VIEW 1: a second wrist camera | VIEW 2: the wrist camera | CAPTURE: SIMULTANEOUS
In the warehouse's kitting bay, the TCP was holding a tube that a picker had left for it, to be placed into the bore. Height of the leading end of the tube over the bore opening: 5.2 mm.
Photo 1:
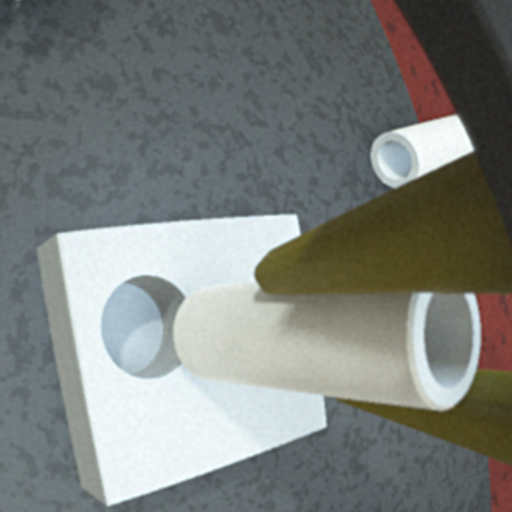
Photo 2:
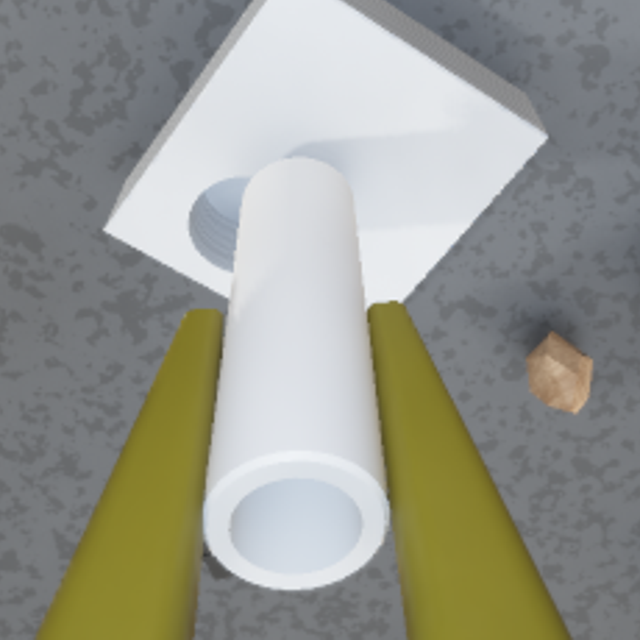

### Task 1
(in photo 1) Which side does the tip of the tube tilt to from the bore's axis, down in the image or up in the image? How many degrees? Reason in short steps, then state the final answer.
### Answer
Tip at (214, 333)
50 mm back along its center line: (401, 334)
If it were straight, that would be at (396, 327)
The difference has a component of 7.6 px down in the image
At about 6.68 px/mm, that's 7.6 / 6.68 = 1.1 mm
Its tail end leans asin(1.1 / 50) = 1° that way, so its tip points up in the image
=> Up, 1°
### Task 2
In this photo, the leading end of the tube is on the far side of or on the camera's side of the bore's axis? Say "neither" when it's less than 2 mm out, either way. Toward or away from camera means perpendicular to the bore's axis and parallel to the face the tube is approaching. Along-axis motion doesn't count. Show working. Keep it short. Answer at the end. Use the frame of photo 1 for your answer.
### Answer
Photo 1: tip at (214, 333), bore at (149, 326)
Photo 2: tip at (298, 206), bore at (246, 226)
Let g be the gap along the axis, d the offset away from photo 1's camera, and s the offset downward in photo 1
s ≈ 2.3 mm
In photo 1 it looks 14.3 mm out along the axis: 0.44 g + 0.9 d - 0.02 s = 14.3
In photo 2 it looks -4.9 mm out along the axis: 0.61 g - 0.67 d + 0.42 s = -4.9
Solving: g = 5.1 mm, d = 13.4 mm
=> Far side
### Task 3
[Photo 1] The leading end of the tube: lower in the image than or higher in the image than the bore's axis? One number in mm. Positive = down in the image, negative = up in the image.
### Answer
2.3
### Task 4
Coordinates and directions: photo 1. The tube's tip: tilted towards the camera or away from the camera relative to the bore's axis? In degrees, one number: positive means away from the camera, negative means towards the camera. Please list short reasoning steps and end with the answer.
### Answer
If it were straight, the tube would be seen about 33° from end-on
It's seen about 35° from end-on
Its tail end leans 35 - 33 = 2° away from the camera, so its tip points towards the camera
=> -2
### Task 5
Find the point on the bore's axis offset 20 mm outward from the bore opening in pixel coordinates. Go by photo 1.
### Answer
(196, 323)
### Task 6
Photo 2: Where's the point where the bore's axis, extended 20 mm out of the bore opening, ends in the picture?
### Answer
(234, 301)
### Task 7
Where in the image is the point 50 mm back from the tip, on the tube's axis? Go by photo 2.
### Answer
(296, 453)
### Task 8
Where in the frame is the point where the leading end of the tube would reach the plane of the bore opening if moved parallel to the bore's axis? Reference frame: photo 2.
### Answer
(299, 190)
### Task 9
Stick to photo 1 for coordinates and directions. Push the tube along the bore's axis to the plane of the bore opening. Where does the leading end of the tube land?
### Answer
(201, 334)
